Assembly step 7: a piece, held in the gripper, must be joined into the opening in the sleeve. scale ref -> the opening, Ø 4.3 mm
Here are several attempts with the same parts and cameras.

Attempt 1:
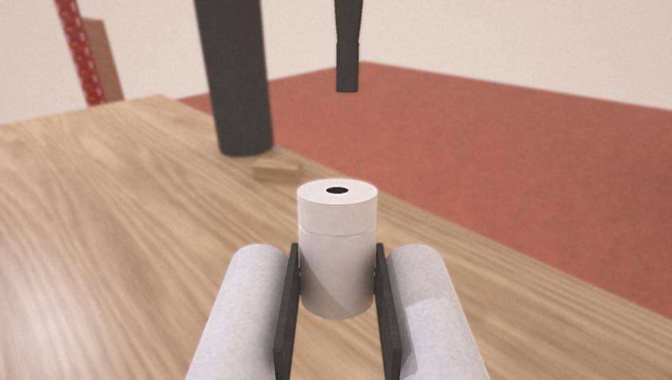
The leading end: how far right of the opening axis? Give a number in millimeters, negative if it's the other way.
1.7

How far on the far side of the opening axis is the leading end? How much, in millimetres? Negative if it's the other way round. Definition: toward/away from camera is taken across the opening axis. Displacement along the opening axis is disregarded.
-1.2

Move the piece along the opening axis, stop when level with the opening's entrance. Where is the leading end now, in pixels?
[346, 192]

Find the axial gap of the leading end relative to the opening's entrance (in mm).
18.1 mm

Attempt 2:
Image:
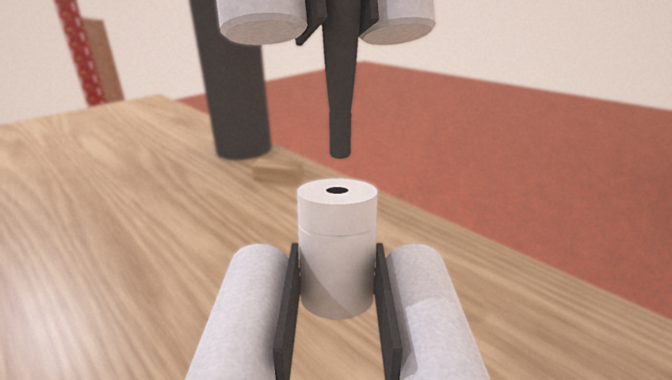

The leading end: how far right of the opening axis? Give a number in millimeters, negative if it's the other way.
0.5

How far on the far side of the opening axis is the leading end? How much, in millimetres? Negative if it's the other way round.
-1.1

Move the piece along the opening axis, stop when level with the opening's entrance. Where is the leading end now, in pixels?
[340, 192]

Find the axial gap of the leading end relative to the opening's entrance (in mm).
7.3 mm

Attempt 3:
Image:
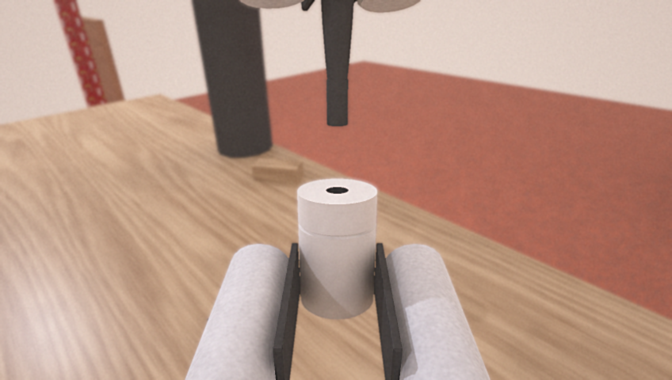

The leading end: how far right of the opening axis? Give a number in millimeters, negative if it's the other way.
0.0

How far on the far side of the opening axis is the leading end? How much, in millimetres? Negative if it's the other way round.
0.0

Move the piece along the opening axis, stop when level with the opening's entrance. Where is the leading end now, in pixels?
[337, 190]

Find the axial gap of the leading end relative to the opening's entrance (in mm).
12.3 mm

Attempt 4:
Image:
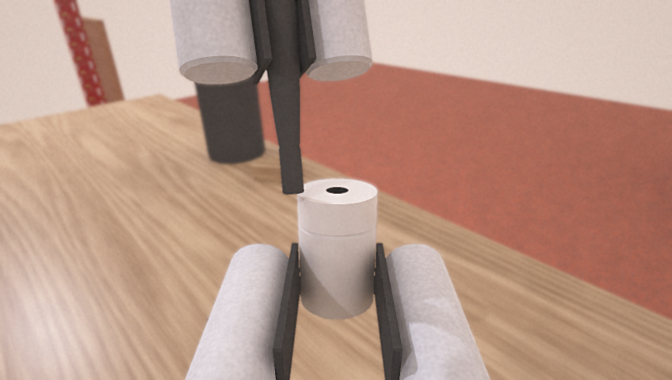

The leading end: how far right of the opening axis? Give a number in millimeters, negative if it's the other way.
-8.0

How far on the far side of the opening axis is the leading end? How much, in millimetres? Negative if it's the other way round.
-4.2

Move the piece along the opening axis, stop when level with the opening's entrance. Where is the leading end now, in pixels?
[293, 198]

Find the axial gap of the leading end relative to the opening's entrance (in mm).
1.1 mm

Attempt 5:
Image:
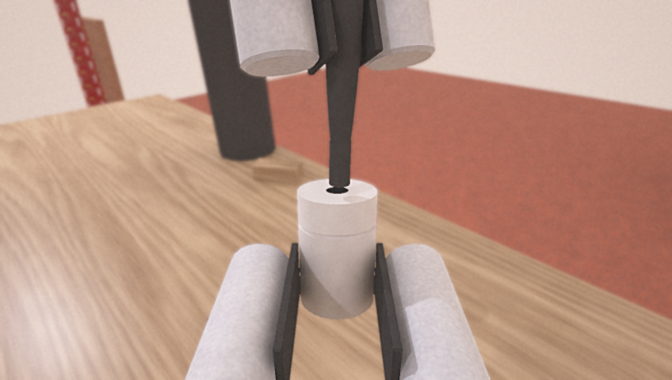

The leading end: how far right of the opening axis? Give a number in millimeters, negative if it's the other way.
0.4

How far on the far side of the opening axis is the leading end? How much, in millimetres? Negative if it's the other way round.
-2.9

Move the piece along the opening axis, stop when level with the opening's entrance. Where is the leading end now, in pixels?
[339, 195]

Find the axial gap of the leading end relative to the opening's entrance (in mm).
2.2 mm

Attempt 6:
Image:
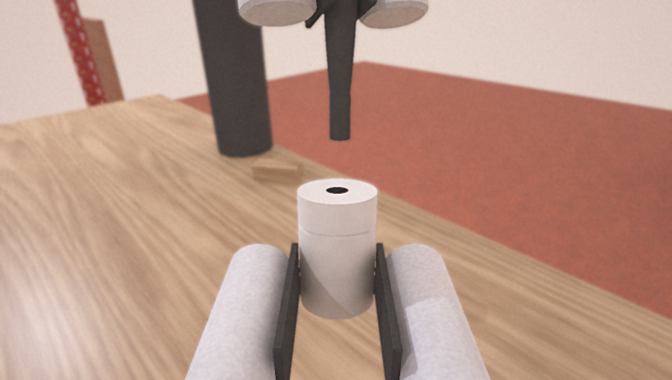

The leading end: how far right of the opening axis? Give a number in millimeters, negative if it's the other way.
0.5

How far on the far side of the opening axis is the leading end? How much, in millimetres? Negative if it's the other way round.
1.0

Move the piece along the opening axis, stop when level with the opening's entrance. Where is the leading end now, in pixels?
[339, 188]

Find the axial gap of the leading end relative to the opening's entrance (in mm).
9.5 mm

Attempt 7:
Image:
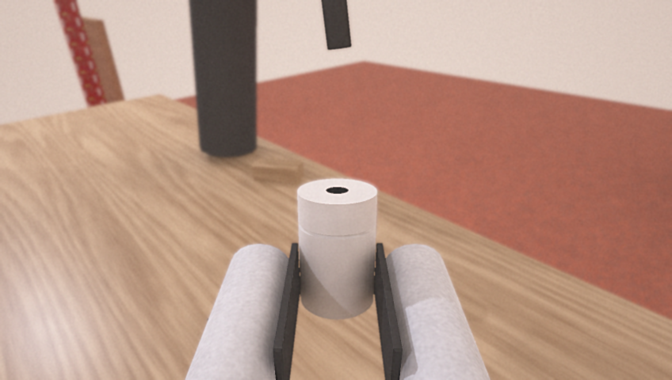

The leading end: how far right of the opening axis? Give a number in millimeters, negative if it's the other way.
0.4

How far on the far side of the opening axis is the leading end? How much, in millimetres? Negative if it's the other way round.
-5.9

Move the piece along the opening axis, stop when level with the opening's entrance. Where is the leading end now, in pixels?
[339, 201]

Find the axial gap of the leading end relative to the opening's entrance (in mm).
25.0 mm
